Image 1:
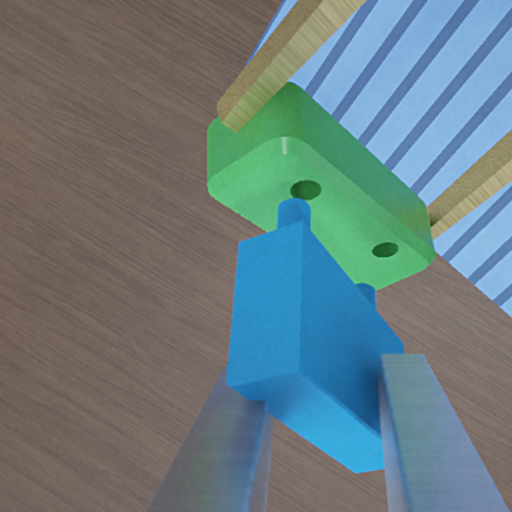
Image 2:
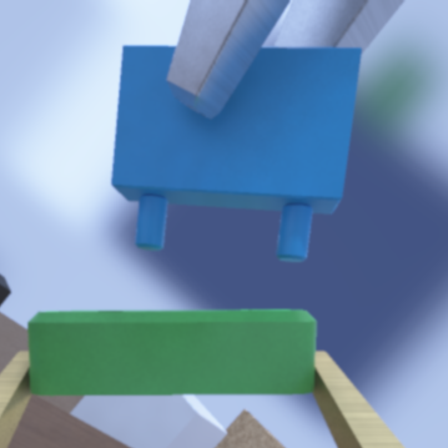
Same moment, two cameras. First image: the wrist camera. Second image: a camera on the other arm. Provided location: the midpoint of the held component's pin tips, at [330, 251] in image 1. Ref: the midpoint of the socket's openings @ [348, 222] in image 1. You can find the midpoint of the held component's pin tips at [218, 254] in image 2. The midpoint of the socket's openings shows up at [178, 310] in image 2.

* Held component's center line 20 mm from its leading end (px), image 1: [331, 343]
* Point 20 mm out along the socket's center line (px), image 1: [359, 307]
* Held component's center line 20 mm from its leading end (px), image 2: [229, 149]
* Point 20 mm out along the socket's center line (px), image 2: [178, 207]
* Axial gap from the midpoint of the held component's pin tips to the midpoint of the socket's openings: 11.1 mm
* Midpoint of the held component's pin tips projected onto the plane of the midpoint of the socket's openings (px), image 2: [217, 310]
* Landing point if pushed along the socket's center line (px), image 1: [325, 205]
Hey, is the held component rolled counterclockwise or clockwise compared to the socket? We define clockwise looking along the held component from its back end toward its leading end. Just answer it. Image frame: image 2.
Clockwise
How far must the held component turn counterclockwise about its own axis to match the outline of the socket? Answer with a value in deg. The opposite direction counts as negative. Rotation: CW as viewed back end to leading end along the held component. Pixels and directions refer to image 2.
11
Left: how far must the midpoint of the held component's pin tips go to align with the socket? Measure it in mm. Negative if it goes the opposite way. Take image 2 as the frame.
7.9
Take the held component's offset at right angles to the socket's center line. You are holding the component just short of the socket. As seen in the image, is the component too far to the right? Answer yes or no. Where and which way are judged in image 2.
Yes
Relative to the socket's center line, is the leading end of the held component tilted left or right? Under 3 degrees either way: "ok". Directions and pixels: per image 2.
Left
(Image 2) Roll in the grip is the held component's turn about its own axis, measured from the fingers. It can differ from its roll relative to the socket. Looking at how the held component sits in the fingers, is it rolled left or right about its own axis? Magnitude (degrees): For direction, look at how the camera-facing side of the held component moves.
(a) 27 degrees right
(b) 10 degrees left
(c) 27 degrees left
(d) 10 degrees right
a
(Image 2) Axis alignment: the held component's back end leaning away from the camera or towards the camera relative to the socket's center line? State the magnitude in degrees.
2 degrees away
